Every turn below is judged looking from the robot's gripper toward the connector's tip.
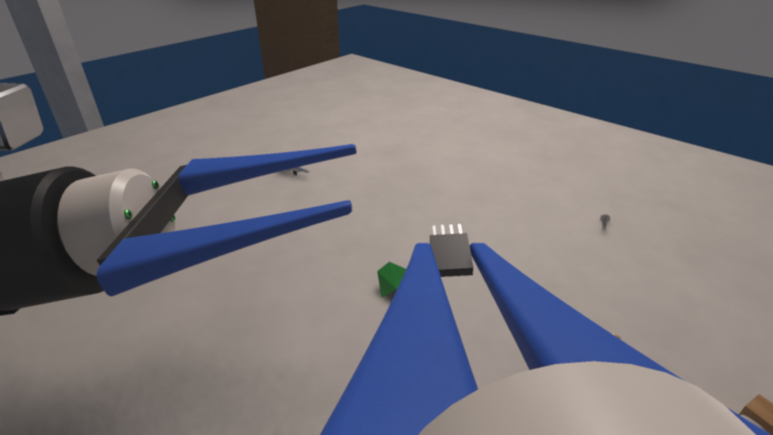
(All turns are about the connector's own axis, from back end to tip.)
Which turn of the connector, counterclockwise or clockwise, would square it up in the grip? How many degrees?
clockwise, 5°
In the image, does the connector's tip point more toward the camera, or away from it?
away
